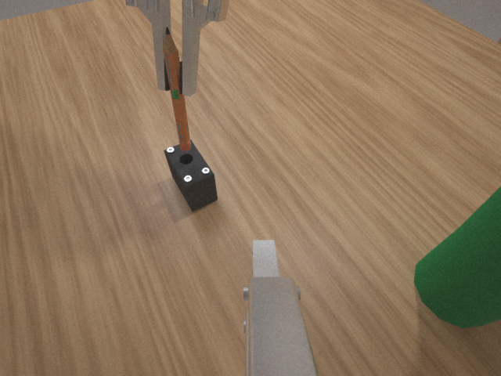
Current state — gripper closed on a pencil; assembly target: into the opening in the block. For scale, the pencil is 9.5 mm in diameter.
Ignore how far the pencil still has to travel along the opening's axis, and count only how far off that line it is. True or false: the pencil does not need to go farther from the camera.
False
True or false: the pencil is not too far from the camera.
True
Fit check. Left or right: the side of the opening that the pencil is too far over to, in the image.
Right
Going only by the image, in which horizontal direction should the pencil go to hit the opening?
Leftward
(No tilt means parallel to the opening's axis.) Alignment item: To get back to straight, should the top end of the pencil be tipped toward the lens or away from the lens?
The top end should be tipped 2° away from the lens.
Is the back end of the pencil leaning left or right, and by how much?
Right, 3°
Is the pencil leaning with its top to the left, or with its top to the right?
Top to the right
